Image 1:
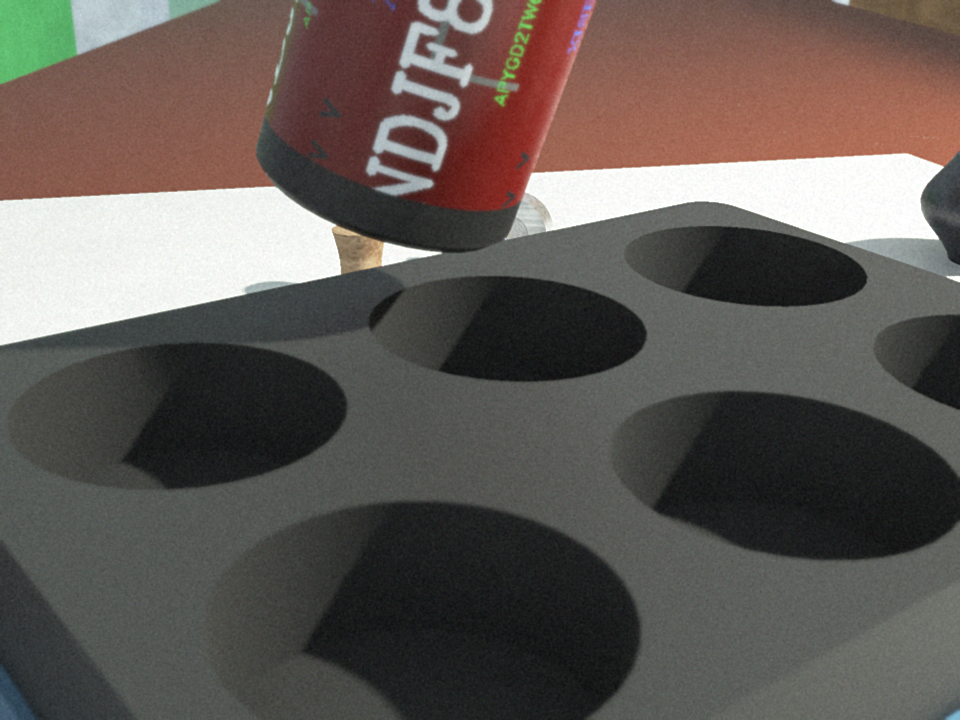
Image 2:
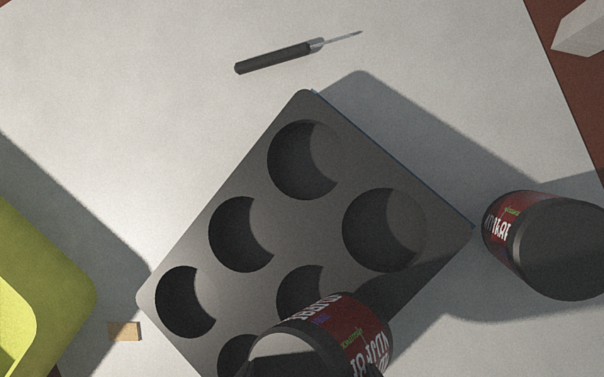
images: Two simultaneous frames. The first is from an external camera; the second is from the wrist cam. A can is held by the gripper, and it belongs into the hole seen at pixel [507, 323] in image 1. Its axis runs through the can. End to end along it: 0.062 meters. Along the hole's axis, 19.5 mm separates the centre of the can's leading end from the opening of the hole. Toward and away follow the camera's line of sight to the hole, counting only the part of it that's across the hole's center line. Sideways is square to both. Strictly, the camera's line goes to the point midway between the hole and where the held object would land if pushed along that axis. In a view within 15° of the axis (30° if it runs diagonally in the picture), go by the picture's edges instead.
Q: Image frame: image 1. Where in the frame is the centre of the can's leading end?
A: (383, 194)
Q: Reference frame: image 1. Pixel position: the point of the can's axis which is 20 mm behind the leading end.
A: (415, 93)
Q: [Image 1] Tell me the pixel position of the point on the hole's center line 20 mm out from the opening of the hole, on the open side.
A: (513, 218)
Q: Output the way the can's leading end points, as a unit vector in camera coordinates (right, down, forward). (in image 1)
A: [-0.32, 0.84, 0.43]
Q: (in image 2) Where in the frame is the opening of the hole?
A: (314, 305)
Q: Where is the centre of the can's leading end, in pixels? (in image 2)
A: (351, 334)
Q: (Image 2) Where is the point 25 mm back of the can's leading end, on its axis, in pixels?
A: (330, 352)
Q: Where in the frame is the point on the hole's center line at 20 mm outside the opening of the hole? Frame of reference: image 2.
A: (306, 316)
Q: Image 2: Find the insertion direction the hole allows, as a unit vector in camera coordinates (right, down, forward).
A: [0.27, -0.02, 0.96]
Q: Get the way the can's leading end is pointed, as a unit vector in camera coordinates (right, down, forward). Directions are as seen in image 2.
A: [0.53, -0.02, 0.85]
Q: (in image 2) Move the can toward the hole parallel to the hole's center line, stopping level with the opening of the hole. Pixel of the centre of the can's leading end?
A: (355, 321)
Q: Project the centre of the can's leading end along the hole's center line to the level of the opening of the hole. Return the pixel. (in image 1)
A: (382, 293)
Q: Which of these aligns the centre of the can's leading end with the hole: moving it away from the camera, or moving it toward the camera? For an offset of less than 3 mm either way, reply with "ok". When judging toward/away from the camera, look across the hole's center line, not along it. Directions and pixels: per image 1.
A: toward
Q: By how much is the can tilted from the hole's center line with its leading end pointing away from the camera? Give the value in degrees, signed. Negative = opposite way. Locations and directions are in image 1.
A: 4
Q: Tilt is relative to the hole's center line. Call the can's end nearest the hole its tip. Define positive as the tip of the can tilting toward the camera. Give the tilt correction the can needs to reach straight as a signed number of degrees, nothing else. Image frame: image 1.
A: 4
